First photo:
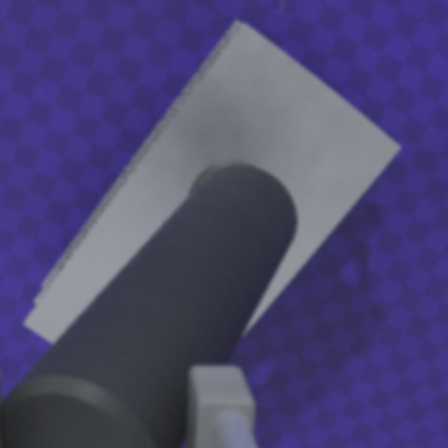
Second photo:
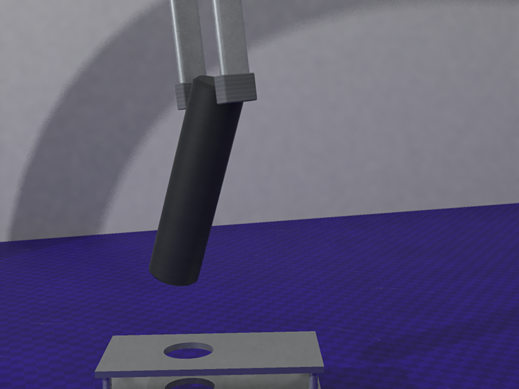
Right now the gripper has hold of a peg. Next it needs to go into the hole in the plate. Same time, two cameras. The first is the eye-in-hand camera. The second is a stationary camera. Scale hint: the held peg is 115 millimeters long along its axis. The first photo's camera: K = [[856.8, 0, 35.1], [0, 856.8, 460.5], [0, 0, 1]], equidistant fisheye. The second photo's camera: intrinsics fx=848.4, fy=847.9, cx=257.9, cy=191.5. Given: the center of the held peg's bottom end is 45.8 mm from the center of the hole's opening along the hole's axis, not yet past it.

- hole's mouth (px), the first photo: (233, 204)
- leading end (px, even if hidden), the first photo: (246, 213)
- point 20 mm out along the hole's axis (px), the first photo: (236, 219)
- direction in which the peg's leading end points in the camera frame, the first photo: [0.44, -0.57, 0.70]
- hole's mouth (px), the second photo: (188, 350)
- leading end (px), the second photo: (172, 275)
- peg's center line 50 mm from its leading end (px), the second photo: (192, 195)
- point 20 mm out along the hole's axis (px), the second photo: (187, 317)
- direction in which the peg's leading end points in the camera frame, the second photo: [-0.25, 0.92, 0.31]
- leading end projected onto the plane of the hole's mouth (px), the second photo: (175, 353)
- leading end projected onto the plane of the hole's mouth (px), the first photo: (236, 179)
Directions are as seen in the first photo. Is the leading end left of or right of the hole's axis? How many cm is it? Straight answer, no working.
right, 0.04 cm
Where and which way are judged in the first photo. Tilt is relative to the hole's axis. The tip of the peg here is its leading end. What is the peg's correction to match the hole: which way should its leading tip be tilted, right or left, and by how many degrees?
Left, 17 degrees
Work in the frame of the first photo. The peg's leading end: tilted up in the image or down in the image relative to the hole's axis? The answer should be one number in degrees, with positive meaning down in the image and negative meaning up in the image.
-7
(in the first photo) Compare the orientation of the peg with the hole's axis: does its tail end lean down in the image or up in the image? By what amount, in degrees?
down, 7°
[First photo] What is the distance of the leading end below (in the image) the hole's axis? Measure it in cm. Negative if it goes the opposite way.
-0.84
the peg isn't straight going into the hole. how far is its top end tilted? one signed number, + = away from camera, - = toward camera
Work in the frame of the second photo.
-12°
